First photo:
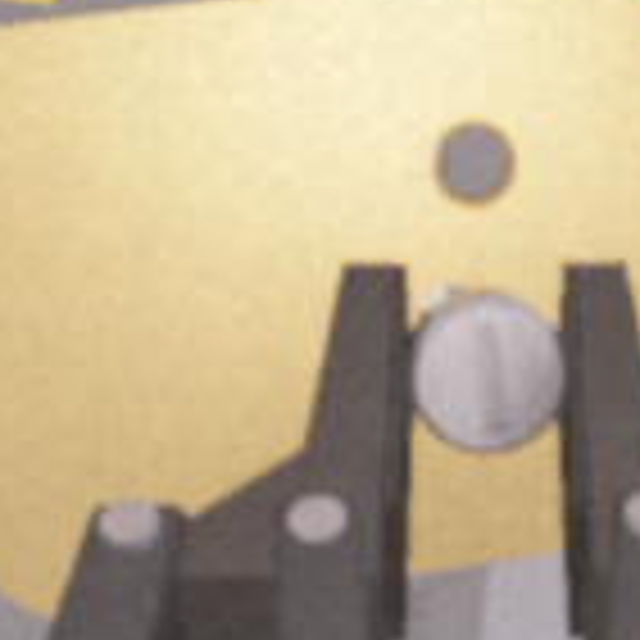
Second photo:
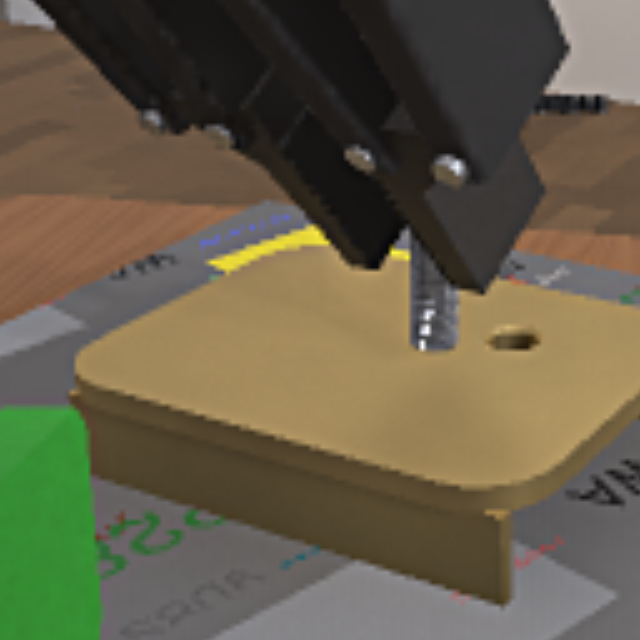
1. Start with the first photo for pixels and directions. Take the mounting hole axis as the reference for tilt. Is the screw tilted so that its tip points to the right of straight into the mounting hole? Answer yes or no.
no

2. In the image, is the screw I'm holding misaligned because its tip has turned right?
No

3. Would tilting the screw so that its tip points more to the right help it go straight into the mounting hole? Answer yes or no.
yes

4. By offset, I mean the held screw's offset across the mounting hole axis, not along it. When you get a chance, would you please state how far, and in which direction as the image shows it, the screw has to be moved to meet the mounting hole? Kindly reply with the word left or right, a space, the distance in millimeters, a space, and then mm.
right 2.8 mm

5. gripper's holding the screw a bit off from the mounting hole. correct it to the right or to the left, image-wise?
to the right

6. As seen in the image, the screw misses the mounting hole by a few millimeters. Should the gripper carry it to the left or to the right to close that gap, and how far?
To the right, 2.8 mm

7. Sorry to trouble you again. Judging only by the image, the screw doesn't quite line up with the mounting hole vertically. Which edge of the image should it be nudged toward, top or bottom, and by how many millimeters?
Top, 17.0 mm

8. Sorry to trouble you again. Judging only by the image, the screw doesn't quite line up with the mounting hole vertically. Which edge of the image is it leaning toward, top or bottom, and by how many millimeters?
Bottom, 17.0 mm

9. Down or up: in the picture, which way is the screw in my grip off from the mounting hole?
down
